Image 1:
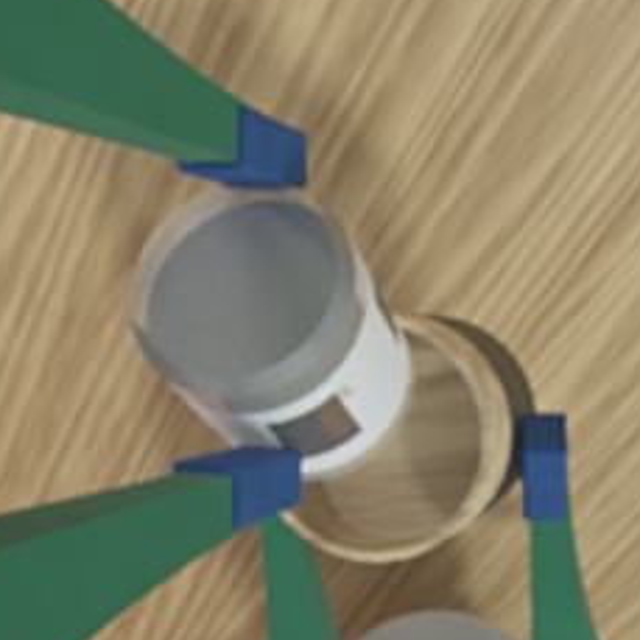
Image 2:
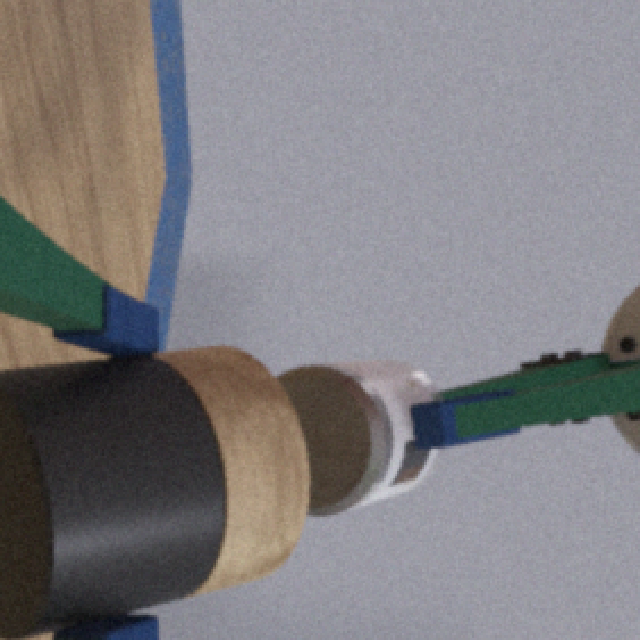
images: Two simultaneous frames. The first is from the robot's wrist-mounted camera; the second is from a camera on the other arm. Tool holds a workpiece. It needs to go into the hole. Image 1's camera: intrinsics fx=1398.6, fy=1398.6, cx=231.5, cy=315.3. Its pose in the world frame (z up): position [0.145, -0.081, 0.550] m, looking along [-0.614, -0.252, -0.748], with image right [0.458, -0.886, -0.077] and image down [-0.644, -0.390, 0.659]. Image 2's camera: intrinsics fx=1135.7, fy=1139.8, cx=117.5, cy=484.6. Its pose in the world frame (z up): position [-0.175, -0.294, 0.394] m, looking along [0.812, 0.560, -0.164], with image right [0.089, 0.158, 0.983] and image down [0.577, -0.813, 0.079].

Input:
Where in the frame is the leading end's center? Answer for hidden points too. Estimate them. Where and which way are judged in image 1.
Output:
(316, 387)
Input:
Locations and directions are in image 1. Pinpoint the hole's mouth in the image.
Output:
(368, 437)
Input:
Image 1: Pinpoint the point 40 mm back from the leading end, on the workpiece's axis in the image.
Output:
(237, 283)
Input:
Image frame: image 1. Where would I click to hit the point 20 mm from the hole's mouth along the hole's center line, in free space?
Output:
(335, 446)
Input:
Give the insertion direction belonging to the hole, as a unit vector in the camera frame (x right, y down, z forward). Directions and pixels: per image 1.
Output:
[0.35, 0.01, 0.94]
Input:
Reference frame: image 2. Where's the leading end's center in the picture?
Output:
(308, 442)
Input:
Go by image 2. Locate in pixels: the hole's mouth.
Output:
(229, 464)
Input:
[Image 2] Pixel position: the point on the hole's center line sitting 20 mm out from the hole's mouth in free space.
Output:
(311, 449)
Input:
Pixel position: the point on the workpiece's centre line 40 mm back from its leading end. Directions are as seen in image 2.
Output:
(385, 426)
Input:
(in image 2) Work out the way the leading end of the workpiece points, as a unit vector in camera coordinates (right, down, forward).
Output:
[-0.58, 0.12, -0.81]
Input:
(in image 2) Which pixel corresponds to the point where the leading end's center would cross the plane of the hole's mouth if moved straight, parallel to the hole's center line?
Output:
(197, 462)
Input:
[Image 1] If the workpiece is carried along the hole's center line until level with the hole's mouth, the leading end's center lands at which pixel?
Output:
(365, 380)
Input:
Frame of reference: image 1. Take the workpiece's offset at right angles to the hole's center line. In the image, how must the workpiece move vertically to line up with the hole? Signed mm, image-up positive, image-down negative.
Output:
-9.7 mm
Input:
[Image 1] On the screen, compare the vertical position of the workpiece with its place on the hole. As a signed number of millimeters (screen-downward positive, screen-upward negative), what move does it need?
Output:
+9.7 mm
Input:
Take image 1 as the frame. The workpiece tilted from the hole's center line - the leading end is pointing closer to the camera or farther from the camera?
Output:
Farther
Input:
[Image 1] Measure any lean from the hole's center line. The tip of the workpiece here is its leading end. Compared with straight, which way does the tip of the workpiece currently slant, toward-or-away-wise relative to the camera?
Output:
Away from the camera
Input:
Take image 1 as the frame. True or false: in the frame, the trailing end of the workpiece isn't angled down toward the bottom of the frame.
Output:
True
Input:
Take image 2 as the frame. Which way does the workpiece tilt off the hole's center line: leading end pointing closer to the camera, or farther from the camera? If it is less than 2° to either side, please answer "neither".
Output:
Closer
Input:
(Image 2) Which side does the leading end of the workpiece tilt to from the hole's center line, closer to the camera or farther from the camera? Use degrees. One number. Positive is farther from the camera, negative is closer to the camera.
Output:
-22
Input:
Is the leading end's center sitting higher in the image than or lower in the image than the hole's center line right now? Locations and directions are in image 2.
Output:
Higher
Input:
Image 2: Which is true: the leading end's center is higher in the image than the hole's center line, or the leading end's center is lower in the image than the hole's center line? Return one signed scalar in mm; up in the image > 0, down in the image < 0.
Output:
1.4
